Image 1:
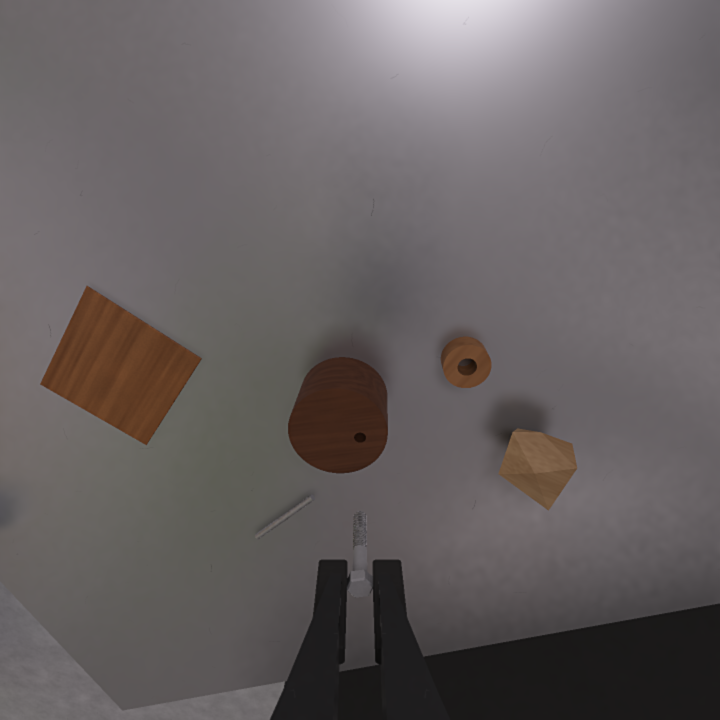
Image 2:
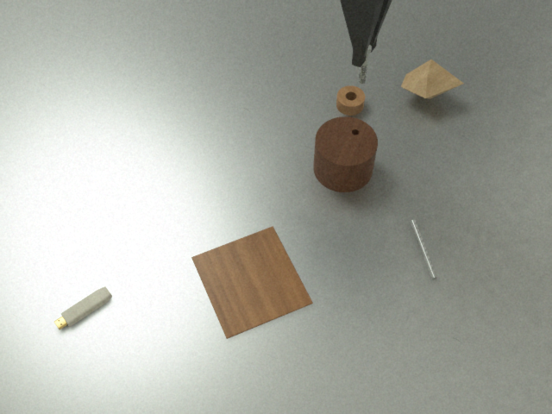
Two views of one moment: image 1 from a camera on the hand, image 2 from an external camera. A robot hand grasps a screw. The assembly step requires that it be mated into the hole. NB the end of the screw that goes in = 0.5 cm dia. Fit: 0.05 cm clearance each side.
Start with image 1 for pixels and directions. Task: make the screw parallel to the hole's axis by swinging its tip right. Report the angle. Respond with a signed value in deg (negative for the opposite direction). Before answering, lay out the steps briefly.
Tip at (360, 515)
30 mm back along its center line: (360, 580)
If it were straight, that would be at (355, 583)
The difference has a component of 4.6 px right
At about 3.13 px/mm, that's 4.6 / 3.13 = 1.5 mm
Its tail end leans asin(1.5 / 30) = 3° that way, so its tip points left
=> 3
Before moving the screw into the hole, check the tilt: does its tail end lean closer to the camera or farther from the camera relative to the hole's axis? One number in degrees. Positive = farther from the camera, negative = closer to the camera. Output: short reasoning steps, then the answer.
If it were straight, the screw would be seen about 44° from end-on
It's seen about 41° from end-on
Its tail end leans 44 - 41 = 3° closer to the camera, so its tip points farther from the camera
=> -3
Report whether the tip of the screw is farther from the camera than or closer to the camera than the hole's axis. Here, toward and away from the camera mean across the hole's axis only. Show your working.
Image 1: tip at (360, 515), hole at (360, 437)
Image 2: tip at (362, 81), hole at (355, 132)
Let g be the gap along the axis, d the offset away from image 1's camera, and s the offset to the right in image 1
s ≈ 2.7 mm
In image 1 it looks 29.3 mm out along the axis: 0.56 g + 0.83 d - 0.01 s = 29.3
In image 2 it looks 37.1 mm out along the axis: 0.64 g - 0.31 d + 0.7 s = 37.1
Solving: g = 54.4 mm, d = -1.3 mm
=> Closer
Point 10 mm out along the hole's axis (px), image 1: (358, 449)
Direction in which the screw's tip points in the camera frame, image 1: [0.00, -0.37, 0.93]
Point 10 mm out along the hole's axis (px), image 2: (356, 124)
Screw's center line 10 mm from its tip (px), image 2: (363, 71)
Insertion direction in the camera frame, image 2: [0.00, 0.55, 0.84]
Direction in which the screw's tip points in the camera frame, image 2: [0.02, 0.60, 0.80]
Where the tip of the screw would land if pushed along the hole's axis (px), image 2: (355, 129)
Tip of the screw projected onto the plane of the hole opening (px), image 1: (365, 435)
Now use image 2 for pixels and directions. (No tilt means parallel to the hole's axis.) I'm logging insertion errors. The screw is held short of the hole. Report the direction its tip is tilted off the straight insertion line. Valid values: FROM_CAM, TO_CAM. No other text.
TO_CAM
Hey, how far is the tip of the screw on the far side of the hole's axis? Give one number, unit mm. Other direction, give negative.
3.1
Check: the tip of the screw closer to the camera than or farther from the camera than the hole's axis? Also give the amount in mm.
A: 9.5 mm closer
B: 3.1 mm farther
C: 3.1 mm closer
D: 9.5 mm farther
B
